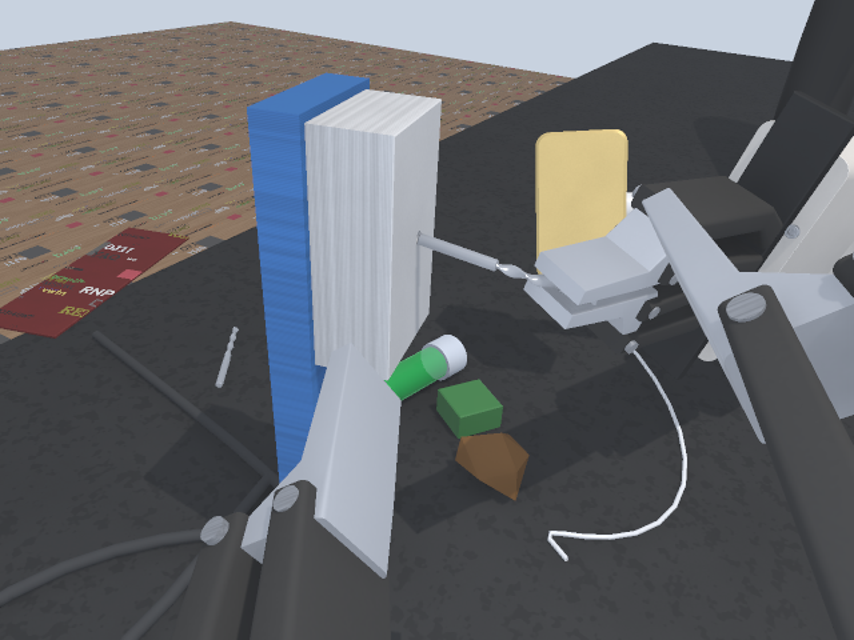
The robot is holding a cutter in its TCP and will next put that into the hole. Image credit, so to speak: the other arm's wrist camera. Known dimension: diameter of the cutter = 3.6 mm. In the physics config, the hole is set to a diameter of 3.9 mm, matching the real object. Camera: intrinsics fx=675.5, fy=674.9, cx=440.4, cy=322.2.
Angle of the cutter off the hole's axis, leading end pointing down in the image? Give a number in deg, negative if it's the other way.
-9.1

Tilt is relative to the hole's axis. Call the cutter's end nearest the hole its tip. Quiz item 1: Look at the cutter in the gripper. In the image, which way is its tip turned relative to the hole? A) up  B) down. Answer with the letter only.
A

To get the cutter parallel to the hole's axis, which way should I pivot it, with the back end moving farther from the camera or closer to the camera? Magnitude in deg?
0.8° closer

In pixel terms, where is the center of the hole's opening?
(418, 238)

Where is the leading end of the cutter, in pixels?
(419, 238)

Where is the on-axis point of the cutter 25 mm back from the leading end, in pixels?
(497, 266)

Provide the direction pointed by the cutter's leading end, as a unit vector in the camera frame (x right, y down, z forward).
[-0.92, -0.34, 0.17]

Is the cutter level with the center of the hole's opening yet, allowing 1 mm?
yes

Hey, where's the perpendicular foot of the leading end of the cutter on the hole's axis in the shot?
(419, 238)

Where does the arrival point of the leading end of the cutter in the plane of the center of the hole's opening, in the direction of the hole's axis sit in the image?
(417, 238)
